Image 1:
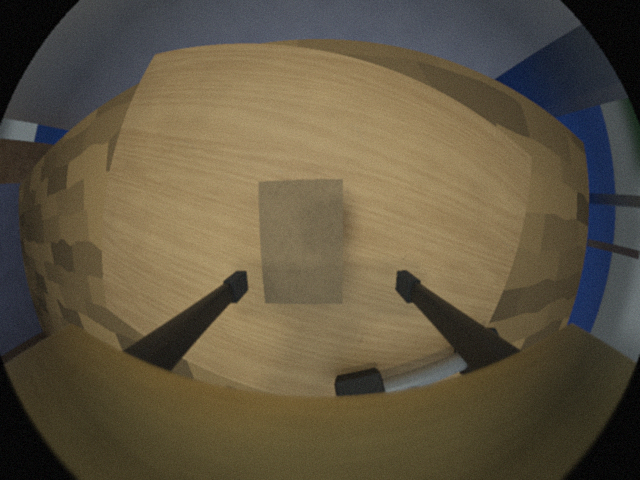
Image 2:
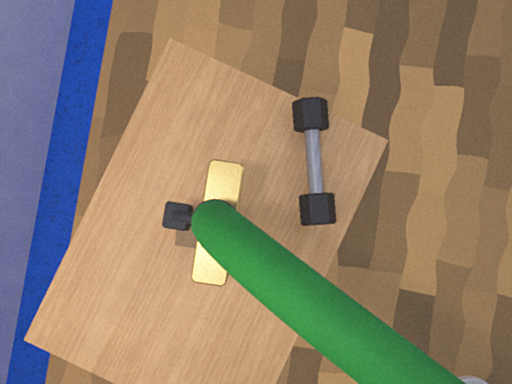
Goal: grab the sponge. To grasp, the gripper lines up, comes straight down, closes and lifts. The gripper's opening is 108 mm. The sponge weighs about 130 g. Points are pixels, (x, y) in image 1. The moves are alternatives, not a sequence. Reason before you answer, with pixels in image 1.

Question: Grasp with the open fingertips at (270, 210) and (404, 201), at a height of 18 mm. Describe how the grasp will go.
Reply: Way in: a finger hits the sponge at (259, 221).
Answer: A finger hits the sponge on the way in.

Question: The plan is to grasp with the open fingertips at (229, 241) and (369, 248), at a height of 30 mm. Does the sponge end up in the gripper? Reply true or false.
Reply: Way in: clear.
Between the pads: nothing. They close 3 mm short of it.
Answer: false

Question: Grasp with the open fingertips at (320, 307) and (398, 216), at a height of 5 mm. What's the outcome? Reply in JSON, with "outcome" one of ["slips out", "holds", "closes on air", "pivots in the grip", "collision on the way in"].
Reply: Way in: clear.
The fingers overlap it by 22 mm from their tips.
They meet a corner or a slope.
That's too steep for friction to hold.
Answer: {"outcome": "slips out"}

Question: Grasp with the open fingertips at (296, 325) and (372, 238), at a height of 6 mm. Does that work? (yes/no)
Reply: Way in: clear.
The fingers overlap it by 22 mm from their tips.
They meet a corner or a slope.
That's too steep for friction to hold.
Answer: no

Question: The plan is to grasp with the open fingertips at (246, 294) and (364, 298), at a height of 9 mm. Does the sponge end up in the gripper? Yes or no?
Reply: Way in: clear.
The fingers overlap it by 18 mm from their tips.
Width at the pads: 62 mm
Once gripped, the pads press on it head-on.
Weight: about 130 g
Center of mass: (302, 242), 48 mm horizontally from the middle of where it's gripped
The pads can hold that.
Answer: Yes
